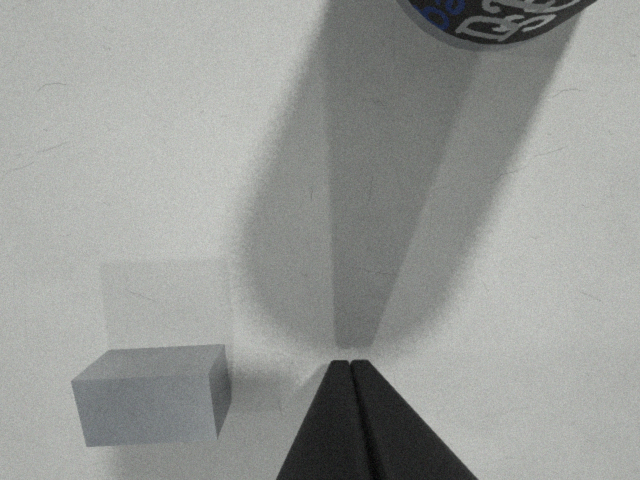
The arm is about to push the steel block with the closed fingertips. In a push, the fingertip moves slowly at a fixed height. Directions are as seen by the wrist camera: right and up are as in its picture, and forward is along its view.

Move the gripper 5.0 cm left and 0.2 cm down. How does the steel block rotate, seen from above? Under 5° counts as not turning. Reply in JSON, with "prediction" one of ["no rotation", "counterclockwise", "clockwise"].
{"prediction": "no rotation"}

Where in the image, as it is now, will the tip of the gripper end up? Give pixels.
[197, 388]

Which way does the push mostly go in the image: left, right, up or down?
left

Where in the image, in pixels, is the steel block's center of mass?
[159, 392]

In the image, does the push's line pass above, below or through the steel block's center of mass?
Through it

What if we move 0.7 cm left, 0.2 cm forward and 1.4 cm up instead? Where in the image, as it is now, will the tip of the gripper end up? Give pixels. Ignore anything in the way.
[328, 336]

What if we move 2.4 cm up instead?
[349, 308]

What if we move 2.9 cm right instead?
[436, 381]
